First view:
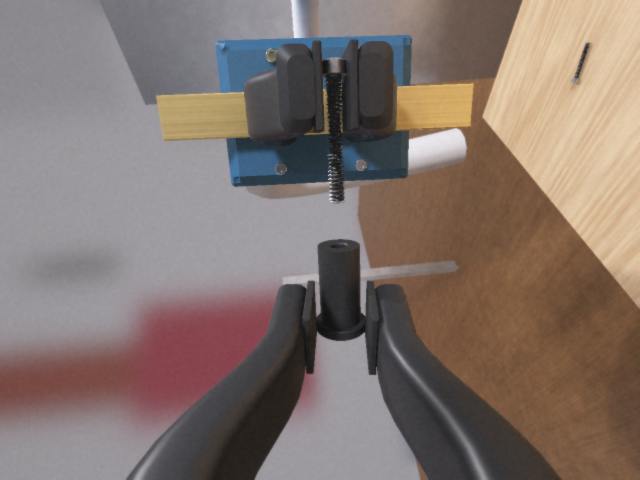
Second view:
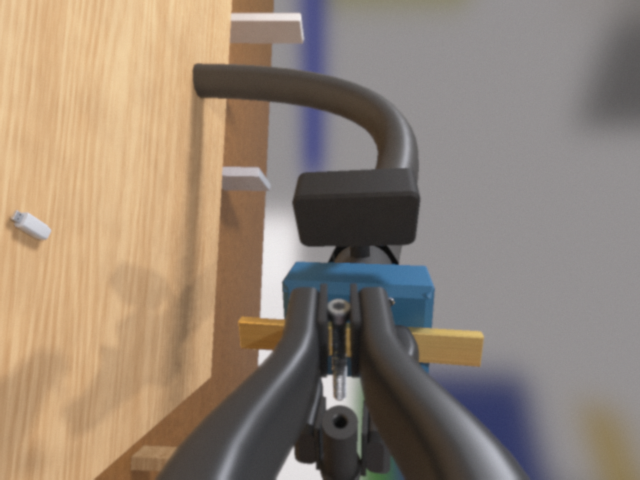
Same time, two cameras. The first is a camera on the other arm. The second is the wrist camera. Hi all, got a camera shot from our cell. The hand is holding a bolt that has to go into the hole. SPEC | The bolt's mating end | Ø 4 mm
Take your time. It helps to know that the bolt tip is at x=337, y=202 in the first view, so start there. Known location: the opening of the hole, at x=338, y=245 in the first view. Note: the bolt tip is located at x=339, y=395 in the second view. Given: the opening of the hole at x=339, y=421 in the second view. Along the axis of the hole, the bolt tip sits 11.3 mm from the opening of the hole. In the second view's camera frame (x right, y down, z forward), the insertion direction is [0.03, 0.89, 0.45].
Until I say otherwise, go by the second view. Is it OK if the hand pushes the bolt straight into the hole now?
Yes. It's lined up and straight, so guide it straight in.

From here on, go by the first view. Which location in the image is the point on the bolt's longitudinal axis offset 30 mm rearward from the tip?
x=333, y=70

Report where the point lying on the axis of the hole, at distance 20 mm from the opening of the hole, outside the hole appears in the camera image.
x=336, y=166

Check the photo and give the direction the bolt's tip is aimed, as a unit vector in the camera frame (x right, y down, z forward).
[0.04, 0.96, 0.28]

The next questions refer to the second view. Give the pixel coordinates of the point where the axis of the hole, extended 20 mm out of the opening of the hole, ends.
x=339, y=373

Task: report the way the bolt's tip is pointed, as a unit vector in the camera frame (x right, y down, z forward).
[0.03, 0.89, 0.45]

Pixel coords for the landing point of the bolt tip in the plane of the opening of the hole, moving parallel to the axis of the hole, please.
x=339, y=421

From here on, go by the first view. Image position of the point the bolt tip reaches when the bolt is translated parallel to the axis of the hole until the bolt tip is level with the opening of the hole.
x=338, y=245
